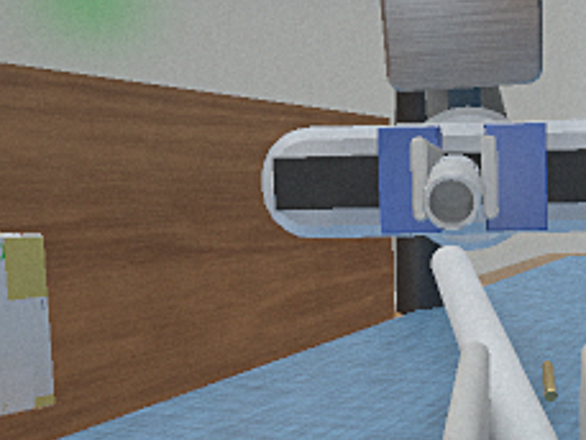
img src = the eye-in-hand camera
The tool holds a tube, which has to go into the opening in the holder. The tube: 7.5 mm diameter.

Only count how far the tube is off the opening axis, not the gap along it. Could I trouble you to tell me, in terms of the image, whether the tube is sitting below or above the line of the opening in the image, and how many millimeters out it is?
Below, 11.7 mm
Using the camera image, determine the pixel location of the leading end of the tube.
(449, 263)
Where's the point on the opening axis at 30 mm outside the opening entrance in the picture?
(443, 242)
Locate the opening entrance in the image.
(451, 202)
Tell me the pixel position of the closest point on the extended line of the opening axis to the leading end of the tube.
(450, 205)
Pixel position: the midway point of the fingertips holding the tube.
(535, 407)
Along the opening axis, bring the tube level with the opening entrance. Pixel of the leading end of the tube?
(450, 259)
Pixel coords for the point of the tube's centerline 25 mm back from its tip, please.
(468, 307)
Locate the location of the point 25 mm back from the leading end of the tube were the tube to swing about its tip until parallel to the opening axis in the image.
(443, 305)
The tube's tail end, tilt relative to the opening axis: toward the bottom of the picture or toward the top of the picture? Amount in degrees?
1° down
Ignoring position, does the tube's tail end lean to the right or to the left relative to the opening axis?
right
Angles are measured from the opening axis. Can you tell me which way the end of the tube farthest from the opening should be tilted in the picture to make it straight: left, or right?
Left
